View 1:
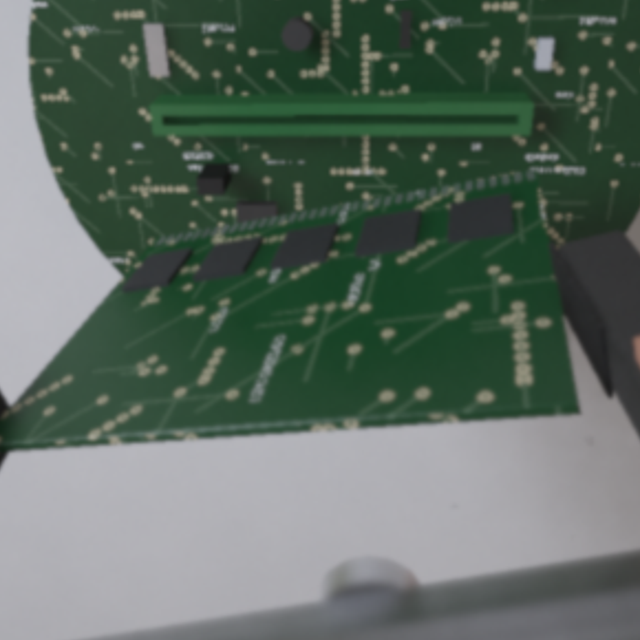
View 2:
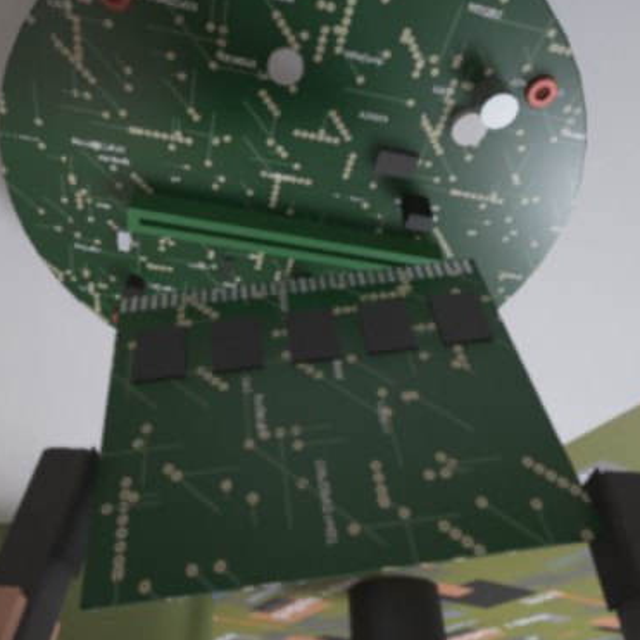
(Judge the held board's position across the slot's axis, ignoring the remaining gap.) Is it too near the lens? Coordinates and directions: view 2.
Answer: Yes

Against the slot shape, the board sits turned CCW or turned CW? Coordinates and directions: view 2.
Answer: CCW

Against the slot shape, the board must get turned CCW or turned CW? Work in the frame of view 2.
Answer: CW

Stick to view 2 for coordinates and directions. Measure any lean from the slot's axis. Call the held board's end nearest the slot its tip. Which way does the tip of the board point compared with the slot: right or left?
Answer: Left

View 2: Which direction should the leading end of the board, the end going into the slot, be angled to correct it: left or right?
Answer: right

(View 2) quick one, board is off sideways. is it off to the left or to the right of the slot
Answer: to the right
